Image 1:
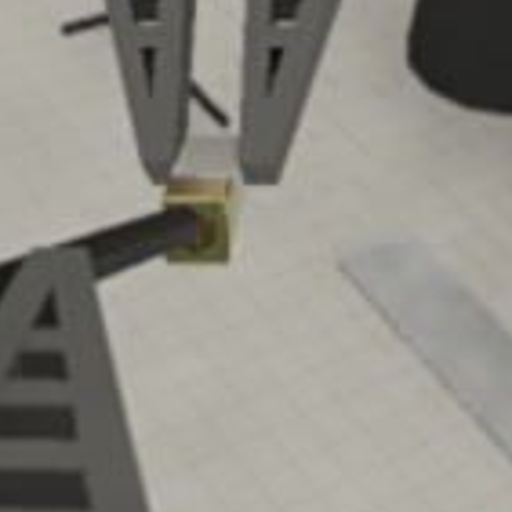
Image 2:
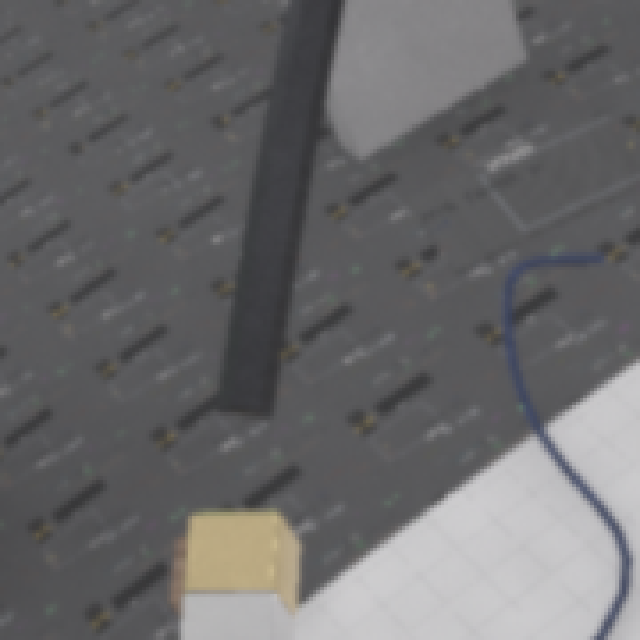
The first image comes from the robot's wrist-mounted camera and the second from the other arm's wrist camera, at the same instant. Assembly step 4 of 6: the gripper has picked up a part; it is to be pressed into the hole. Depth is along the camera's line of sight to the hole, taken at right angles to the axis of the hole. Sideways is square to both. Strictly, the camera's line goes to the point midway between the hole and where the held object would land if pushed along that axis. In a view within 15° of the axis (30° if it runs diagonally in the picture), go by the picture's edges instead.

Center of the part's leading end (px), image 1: (181, 224)
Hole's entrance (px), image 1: (194, 232)
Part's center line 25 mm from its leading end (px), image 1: (114, 249)
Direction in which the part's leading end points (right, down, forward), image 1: [0.12, -0.17, 0.98]
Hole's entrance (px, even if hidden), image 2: (246, 527)
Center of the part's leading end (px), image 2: (244, 415)
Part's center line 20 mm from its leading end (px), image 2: (278, 202)
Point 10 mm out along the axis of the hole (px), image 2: (254, 426)
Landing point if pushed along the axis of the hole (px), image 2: (236, 509)
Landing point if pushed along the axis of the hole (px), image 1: (191, 196)
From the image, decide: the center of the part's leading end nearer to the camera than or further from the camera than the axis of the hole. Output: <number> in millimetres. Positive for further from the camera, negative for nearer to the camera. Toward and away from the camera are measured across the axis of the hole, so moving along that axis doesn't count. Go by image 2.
-5
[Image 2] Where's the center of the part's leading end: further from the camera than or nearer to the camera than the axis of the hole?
Nearer
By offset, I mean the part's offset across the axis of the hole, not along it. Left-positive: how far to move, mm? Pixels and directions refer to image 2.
-1 mm
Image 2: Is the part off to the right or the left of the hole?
It's off to the left.
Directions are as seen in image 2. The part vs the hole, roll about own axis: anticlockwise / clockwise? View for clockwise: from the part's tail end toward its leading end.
Clockwise
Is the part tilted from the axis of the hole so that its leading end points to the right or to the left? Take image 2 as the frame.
Left
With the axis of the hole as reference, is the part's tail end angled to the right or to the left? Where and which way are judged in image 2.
Right
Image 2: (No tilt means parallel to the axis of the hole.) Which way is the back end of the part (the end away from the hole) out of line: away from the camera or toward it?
Toward it
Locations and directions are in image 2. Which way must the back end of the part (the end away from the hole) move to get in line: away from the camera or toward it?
Away from the camera
